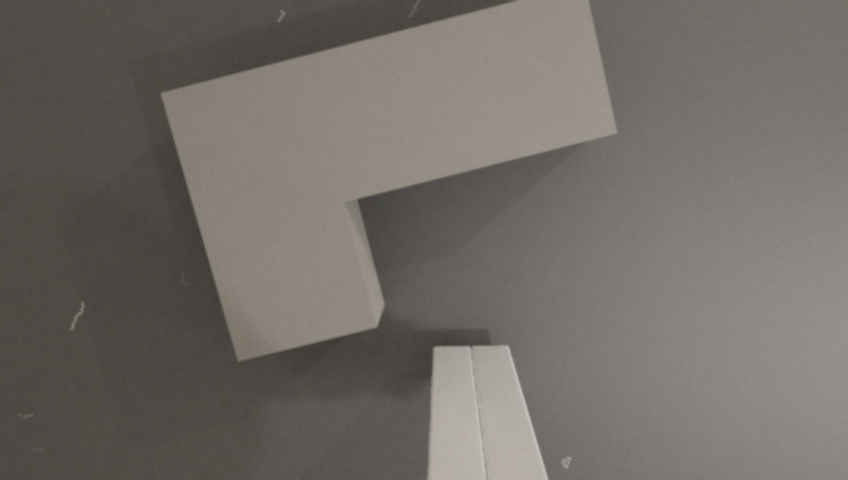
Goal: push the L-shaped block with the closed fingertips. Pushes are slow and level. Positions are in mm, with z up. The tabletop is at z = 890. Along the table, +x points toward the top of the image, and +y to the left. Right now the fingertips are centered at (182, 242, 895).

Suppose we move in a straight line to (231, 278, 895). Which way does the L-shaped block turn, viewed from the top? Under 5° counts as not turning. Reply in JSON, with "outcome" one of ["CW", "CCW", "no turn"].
{"outcome": "CW"}
